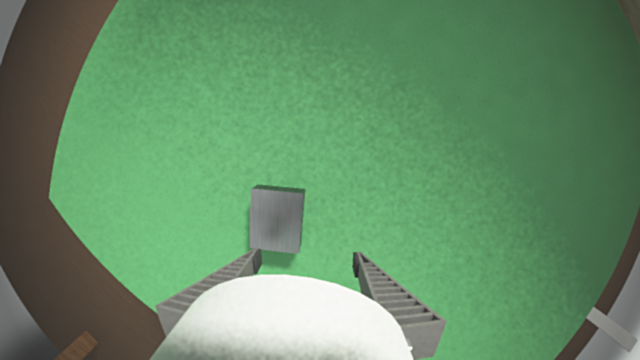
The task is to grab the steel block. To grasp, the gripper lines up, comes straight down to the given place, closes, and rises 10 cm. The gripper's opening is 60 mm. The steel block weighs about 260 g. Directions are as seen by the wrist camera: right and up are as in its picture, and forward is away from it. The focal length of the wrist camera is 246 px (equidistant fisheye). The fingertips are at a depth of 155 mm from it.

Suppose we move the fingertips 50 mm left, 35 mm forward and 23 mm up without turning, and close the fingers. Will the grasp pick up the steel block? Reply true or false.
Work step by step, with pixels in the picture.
Open fingertips: (213, 213) and (283, 216)
Their height above the table: 4 mm
Way in: a finger hits the steel block at (282, 215).
Answer: false

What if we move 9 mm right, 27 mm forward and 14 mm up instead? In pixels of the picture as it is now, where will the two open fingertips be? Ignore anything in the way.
(280, 227) and (359, 229)

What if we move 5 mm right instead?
(269, 256) and (360, 259)

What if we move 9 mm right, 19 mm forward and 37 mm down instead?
(281, 294) and (359, 295)

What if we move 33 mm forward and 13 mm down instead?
(271, 259) and (346, 261)

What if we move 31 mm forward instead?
(270, 244) and (347, 246)

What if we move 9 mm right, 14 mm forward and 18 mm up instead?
(277, 227) and (363, 229)
